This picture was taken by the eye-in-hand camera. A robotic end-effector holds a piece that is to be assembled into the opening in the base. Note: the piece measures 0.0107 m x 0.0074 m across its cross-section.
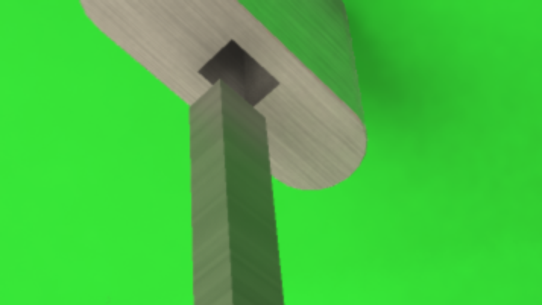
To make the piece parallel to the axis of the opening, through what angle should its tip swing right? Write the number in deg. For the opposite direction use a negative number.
+2
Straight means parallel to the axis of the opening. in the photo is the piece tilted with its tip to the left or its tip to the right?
left
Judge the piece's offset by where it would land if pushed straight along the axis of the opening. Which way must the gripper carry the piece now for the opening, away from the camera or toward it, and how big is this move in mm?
Toward the camera, 2.0 mm.
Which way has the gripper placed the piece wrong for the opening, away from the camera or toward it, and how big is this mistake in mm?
Away from the camera, 2.0 mm.
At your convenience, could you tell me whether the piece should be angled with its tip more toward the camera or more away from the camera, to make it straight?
Away
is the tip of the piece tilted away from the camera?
no
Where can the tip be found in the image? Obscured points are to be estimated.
[227, 111]
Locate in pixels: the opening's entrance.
[239, 77]
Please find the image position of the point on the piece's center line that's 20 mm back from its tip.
[232, 188]
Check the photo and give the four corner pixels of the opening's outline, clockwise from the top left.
[197, 71], [232, 38], [280, 83], [245, 114]
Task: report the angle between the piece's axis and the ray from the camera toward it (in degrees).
35
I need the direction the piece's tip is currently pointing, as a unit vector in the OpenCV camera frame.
[-0.04, -0.78, 0.63]
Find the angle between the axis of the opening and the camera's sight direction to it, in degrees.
31
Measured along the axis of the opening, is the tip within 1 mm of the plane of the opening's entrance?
No
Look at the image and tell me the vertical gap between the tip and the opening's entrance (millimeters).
7.1
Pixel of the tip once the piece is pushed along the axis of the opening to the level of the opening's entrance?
[227, 88]
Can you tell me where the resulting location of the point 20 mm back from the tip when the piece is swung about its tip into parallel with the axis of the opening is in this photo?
[228, 184]
